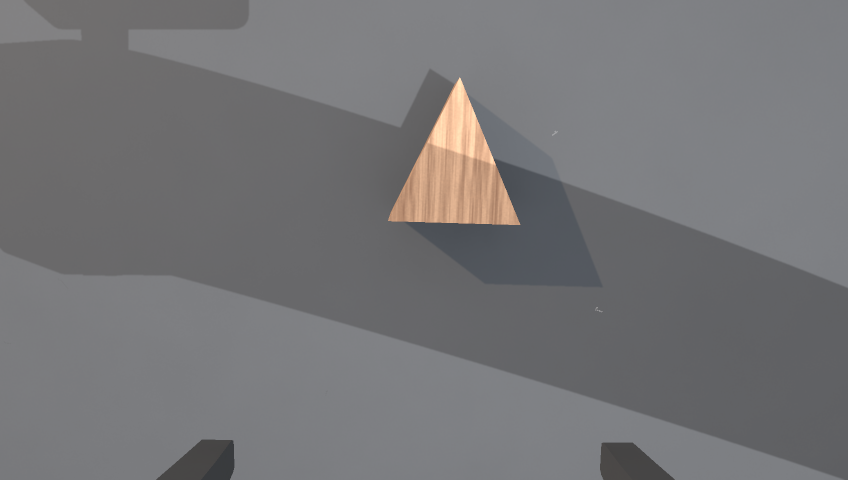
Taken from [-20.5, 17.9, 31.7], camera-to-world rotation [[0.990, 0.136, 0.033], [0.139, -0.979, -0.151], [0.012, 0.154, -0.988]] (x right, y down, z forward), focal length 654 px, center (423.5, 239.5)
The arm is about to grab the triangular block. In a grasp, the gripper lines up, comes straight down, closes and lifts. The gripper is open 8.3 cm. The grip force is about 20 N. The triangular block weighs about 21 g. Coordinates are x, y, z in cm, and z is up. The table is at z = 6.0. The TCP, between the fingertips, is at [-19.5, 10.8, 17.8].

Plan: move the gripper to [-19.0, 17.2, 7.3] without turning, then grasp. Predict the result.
It's held firmly, and lifts cleanly.

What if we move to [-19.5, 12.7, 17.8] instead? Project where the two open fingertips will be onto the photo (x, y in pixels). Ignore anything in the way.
[241, 377] and [615, 380]
